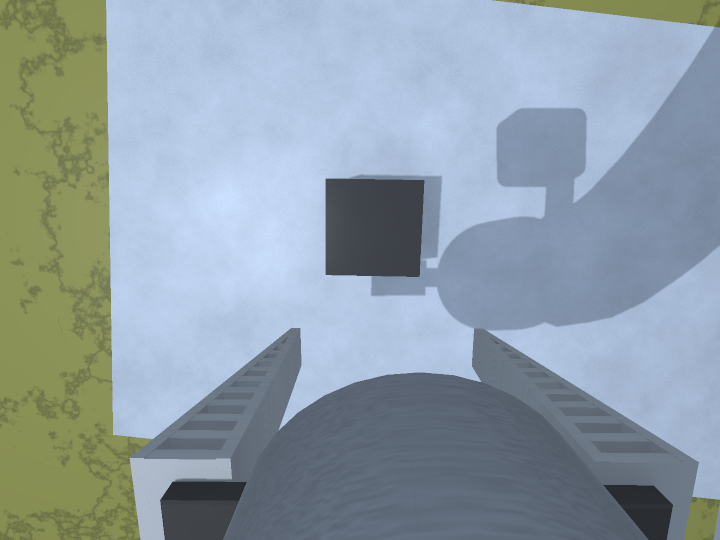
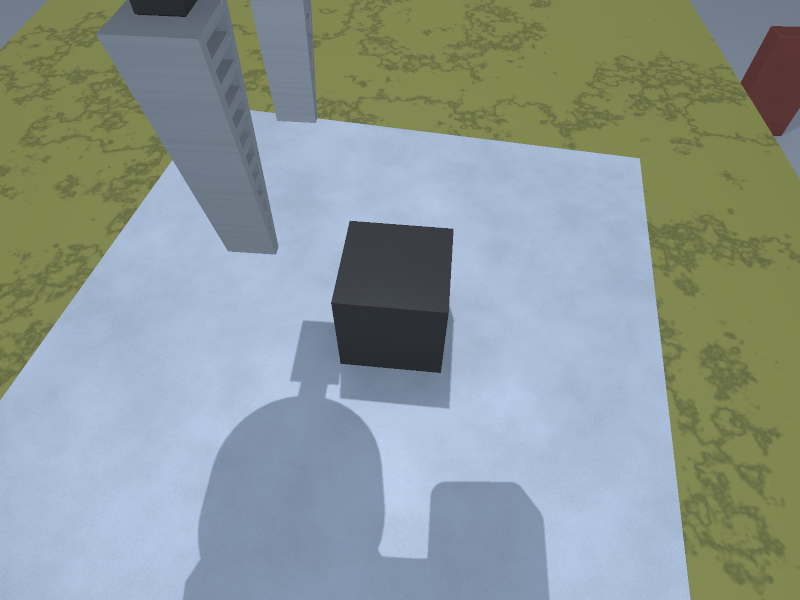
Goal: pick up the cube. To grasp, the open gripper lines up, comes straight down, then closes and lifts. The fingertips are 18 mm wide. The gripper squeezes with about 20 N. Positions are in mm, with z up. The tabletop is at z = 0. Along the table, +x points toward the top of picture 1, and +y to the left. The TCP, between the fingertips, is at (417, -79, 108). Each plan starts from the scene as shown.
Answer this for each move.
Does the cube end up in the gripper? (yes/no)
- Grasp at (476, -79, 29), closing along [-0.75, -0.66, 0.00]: no
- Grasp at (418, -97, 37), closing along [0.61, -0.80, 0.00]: no
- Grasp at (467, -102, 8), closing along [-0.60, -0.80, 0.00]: no
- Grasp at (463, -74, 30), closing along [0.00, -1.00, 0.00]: yes
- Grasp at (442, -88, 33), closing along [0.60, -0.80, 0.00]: no
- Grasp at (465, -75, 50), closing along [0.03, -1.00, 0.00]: yes
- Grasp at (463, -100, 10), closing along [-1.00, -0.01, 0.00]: yes
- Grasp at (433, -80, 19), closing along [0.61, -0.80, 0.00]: no
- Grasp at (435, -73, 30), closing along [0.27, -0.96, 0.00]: no
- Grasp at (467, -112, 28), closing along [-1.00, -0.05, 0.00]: no
